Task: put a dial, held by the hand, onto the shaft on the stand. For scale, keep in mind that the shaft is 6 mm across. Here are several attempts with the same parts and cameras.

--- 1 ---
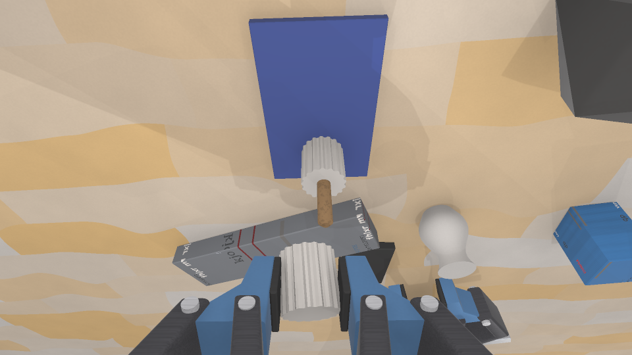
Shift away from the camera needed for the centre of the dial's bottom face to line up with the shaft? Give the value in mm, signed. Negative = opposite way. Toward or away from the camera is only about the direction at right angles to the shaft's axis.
0.8

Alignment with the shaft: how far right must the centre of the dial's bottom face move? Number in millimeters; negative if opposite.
7.3
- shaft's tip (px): (325, 225)
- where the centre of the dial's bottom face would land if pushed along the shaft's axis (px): (306, 224)
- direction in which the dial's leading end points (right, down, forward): [-0.09, -0.81, 0.58]

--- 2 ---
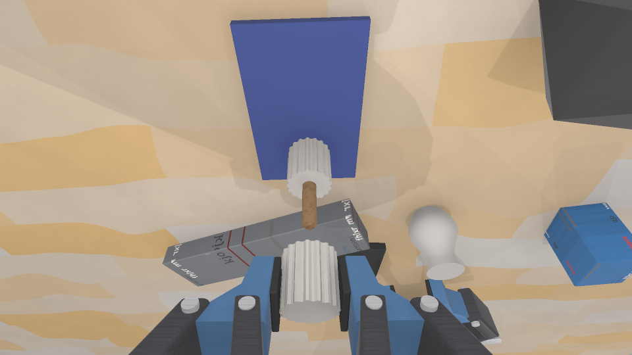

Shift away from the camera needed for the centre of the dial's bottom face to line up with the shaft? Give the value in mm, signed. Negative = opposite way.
0.0

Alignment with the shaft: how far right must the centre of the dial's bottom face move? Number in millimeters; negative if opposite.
0.0
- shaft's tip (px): (309, 227)
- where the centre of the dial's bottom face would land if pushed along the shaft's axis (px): (309, 227)
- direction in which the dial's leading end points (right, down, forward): [-0.01, -0.73, 0.69]

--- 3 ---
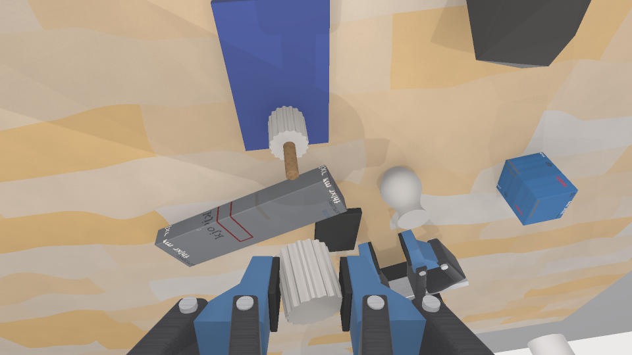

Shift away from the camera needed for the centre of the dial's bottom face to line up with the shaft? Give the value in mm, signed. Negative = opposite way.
0.1

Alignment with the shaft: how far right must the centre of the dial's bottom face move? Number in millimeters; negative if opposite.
0.0
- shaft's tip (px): (292, 177)
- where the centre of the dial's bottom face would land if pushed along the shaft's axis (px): (292, 177)
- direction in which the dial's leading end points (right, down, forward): [-0.25, -0.68, 0.69]

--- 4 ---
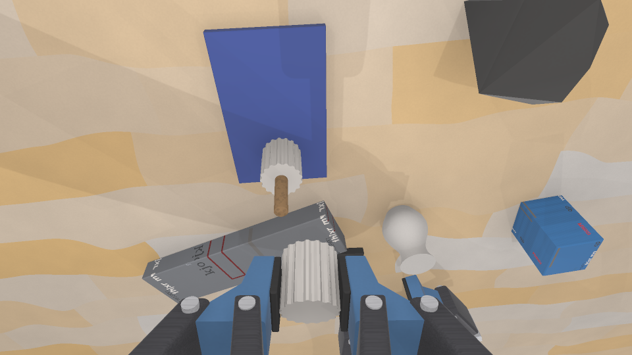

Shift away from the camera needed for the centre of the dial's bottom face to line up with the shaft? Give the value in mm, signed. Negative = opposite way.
0.9

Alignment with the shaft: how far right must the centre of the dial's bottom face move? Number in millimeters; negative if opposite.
-10.5
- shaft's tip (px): (281, 214)
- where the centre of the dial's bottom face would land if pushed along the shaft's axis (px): (306, 211)
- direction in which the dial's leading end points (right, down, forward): [-0.01, -0.73, 0.69]

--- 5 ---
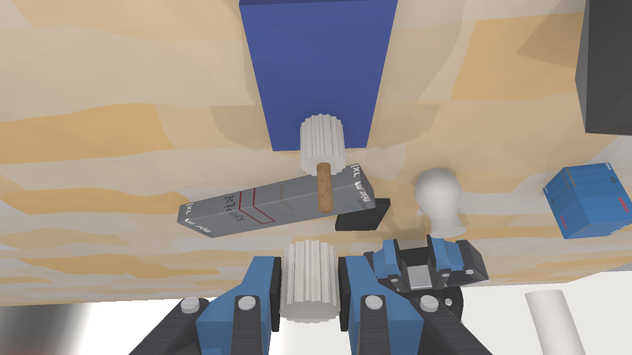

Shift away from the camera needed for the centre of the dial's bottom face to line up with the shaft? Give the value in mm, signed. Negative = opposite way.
4.0

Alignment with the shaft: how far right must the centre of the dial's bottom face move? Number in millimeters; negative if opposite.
7.0
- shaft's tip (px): (326, 212)
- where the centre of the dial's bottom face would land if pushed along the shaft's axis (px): (308, 208)
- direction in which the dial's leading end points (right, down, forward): [-0.01, -0.73, 0.69]

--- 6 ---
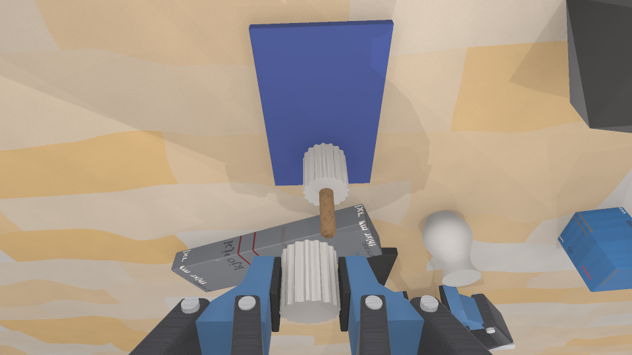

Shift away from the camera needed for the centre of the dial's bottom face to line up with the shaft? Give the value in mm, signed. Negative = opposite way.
-0.1

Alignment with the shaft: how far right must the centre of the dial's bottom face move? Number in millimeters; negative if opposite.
7.5
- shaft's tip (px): (328, 236)
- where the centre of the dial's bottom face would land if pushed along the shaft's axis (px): (308, 237)
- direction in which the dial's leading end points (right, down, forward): [-0.03, -0.73, 0.69]

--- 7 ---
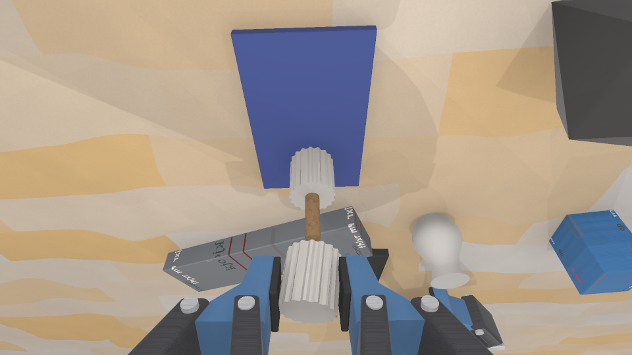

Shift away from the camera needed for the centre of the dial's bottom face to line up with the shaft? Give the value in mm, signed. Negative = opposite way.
1.3

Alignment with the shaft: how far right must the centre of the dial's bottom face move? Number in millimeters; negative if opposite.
-0.4
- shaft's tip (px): (312, 241)
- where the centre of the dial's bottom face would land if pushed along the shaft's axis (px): (313, 240)
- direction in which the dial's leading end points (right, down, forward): [0.11, -0.73, 0.68]

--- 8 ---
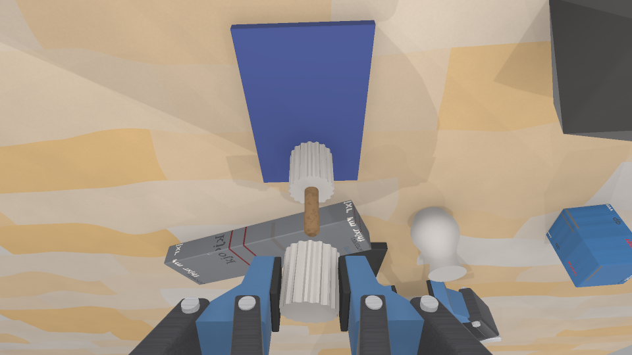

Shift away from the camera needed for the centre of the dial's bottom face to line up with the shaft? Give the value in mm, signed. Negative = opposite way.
1.6

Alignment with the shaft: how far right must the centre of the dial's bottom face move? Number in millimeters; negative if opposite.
-0.1
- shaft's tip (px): (311, 234)
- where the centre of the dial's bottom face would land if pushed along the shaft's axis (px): (312, 232)
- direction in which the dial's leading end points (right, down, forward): [0.06, -0.74, 0.67]
